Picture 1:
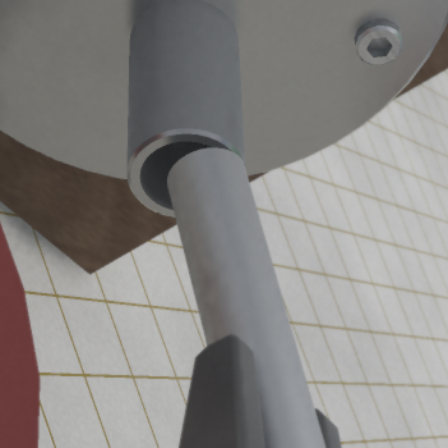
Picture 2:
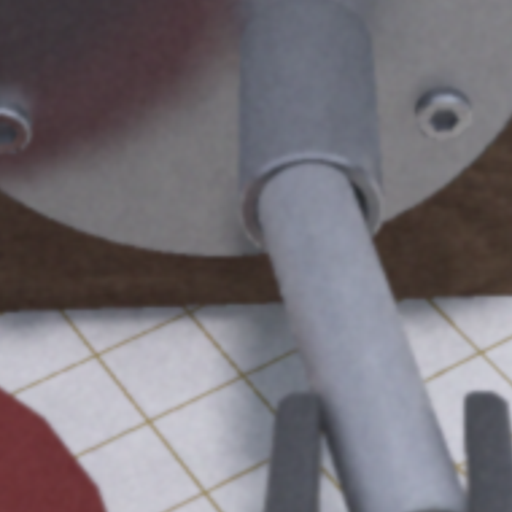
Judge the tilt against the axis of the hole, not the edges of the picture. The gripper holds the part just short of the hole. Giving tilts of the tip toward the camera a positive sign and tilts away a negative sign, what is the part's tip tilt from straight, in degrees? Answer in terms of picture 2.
-5°

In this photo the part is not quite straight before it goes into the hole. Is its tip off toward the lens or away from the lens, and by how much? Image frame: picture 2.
Away from the lens, 5°

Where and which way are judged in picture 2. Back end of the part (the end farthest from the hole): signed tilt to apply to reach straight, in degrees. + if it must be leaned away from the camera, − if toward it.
5°

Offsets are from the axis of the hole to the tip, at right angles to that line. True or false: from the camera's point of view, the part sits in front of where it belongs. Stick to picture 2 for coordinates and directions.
True

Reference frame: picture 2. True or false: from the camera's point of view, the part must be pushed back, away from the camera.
True

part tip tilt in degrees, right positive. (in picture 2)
-10

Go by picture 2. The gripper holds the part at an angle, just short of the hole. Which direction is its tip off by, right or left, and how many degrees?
Left, 10 degrees

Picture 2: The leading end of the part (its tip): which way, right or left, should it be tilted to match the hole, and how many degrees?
Right, 10°
